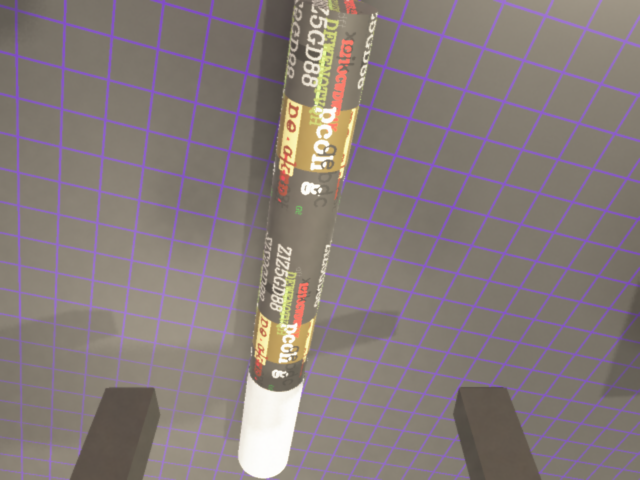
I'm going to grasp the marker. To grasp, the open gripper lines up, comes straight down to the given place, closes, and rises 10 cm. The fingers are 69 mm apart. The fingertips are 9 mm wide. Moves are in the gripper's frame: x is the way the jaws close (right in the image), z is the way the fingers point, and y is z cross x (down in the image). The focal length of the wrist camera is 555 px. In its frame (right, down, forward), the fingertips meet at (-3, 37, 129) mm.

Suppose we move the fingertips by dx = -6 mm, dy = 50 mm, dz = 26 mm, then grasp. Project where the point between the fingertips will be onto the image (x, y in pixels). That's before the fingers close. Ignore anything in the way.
(287, 438)

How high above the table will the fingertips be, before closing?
7 mm

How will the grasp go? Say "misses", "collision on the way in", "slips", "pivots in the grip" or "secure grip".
secure grip

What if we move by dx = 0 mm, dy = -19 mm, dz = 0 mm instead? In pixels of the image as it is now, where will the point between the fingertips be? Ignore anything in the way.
(307, 339)

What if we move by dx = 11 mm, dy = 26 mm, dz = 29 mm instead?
(344, 379)

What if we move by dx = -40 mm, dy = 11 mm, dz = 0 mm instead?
(143, 429)
